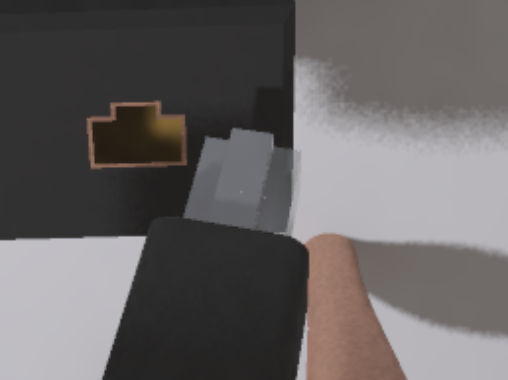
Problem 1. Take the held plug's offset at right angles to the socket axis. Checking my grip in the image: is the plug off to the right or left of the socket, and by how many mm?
Right, 15 mm
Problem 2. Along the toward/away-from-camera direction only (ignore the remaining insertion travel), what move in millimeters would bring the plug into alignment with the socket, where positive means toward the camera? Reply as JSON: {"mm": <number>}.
{"mm": -6}
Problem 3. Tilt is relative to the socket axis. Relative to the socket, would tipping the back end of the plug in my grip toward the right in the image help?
Yes
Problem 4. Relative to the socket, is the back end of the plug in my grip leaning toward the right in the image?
No
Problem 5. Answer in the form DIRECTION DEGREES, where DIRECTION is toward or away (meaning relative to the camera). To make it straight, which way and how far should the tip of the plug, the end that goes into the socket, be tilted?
away 12
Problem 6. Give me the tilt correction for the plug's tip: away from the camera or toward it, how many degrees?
Away from the camera, 12°
